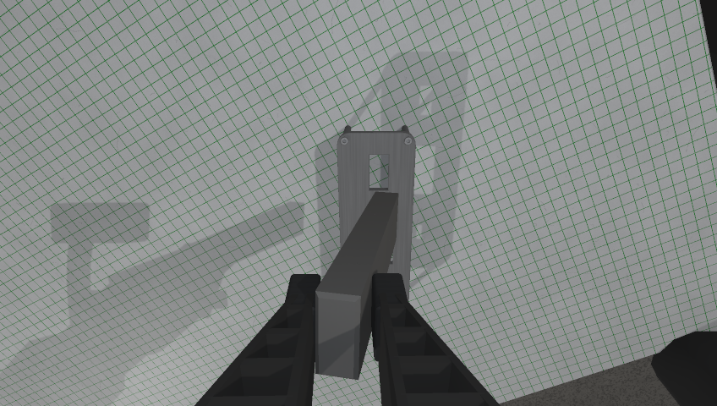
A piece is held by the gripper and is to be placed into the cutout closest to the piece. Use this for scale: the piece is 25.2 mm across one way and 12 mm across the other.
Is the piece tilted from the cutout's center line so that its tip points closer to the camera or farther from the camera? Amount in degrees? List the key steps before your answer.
Tip at [386, 215]
50 mm back along its center line: [372, 250]
If it were straight, that would be at [388, 266]
The difference has a component of 15.1 px closer to the camera
At about 2.11 px/mm, that's 15.1 / 2.11 = 7.2 mm
Its tail end leans asin(7.2 / 50) = 8° that way, so its tip points farther from the camera
Final answer: 8° farther
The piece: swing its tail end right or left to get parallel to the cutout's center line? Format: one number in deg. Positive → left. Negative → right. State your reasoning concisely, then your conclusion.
Tip at [386, 215]
50 mm back along its center line: [372, 250]
If it were straight, that would be at [388, 266]
The difference has a component of 16.1 px left
At about 2.44 px/mm, that's 16.1 / 2.44 = 6.6 mm
Its tail end leans asin(6.6 / 50) = 8° that way, so its tip points right
Final answer: -8
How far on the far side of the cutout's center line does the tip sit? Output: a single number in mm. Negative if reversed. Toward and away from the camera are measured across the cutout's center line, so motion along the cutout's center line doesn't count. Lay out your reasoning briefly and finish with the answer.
Tip at [386, 215], cutout at [378, 173]
Gap along the axis ≈ 81.8 mm
Pushed straight in, it lands at [383, 166]
Its miss has a component of 6.5 px closer to the camera
Scale that way ≈ 1.34 px/mm
Offset = 6.5 / 1.34 = 4.9 mm
Final answer: -4.9
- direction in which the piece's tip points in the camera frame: [0.18, -0.26, 0.95]
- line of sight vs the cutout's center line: 19°
